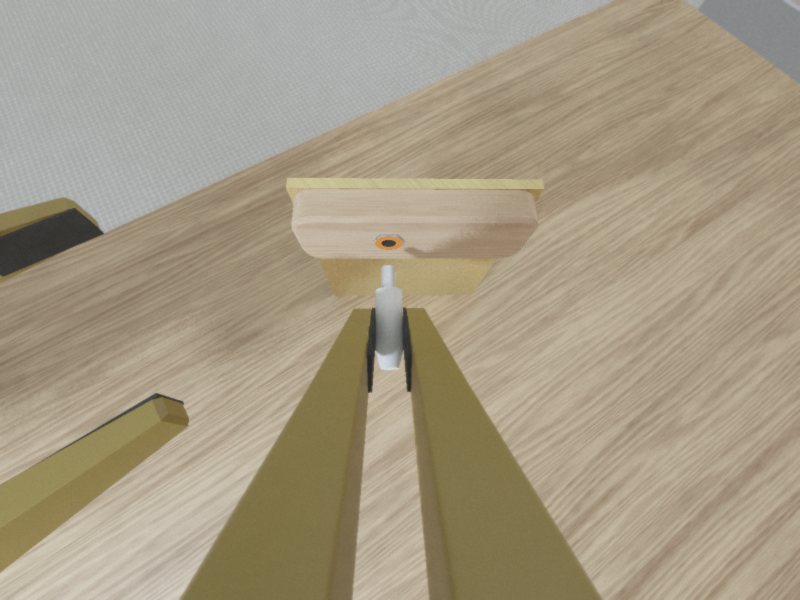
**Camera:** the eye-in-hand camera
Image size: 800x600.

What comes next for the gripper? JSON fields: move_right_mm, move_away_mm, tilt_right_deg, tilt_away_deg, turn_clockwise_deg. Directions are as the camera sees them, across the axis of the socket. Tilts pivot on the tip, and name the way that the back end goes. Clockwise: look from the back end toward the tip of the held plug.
{"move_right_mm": 0.2, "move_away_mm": 0.2, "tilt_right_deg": 0, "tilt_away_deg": 0, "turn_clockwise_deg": 0}
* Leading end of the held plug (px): [388, 266]
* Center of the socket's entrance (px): [388, 243]
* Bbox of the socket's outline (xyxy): [381, 239, 396, 246]
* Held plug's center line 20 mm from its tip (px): [389, 313]
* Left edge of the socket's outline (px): [381, 243]
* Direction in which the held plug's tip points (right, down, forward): [-0.02, -0.94, 0.33]
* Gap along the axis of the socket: 10.6 mm
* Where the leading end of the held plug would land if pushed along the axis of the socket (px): [388, 243]
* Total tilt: 0 deg
